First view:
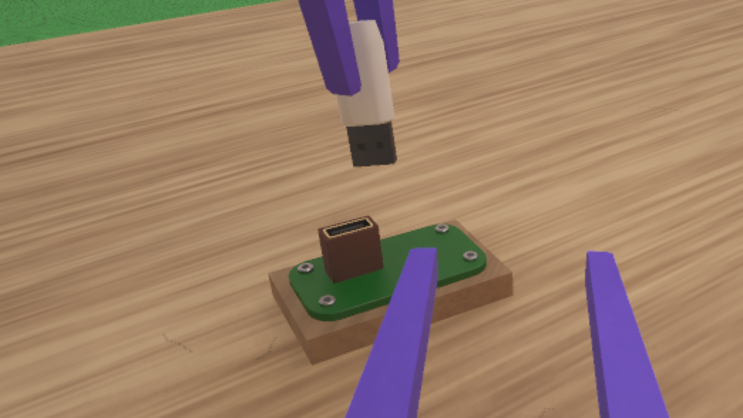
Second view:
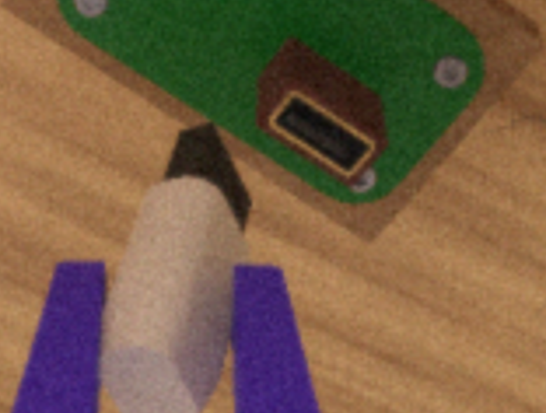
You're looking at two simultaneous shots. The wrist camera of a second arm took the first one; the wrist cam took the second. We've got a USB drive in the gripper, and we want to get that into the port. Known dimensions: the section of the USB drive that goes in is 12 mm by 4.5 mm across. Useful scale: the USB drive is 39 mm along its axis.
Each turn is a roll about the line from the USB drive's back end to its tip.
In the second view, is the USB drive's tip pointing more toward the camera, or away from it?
away
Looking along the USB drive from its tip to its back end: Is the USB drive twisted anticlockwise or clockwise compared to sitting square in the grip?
clockwise
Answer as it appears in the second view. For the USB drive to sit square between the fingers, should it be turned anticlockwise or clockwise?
clockwise
